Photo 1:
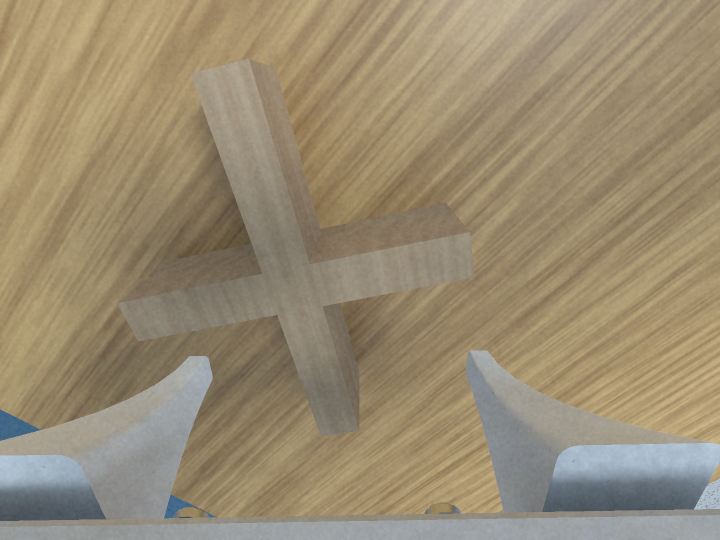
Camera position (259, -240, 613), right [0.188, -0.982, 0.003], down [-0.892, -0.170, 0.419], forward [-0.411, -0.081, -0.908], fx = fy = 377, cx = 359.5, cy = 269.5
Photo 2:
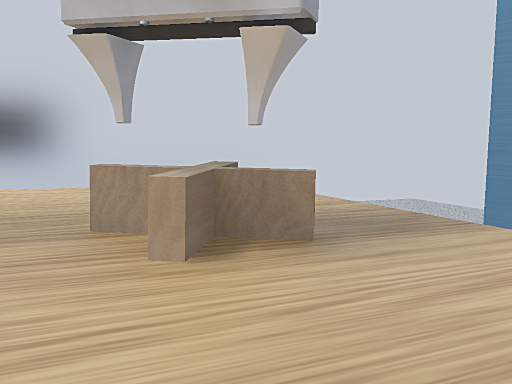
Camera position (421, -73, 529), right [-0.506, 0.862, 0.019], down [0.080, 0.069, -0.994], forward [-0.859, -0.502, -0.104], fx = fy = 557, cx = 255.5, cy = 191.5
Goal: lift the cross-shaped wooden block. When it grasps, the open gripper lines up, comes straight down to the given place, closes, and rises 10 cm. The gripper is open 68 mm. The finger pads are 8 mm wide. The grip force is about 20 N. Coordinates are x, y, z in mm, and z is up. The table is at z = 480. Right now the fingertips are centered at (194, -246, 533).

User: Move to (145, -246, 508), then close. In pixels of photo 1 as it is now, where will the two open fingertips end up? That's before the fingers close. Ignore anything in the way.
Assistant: (228, 427) and (408, 424)

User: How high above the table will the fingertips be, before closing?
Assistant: 28 mm

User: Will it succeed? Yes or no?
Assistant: Yes

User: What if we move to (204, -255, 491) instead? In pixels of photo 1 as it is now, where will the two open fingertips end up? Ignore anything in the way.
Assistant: (275, 272) and (466, 268)
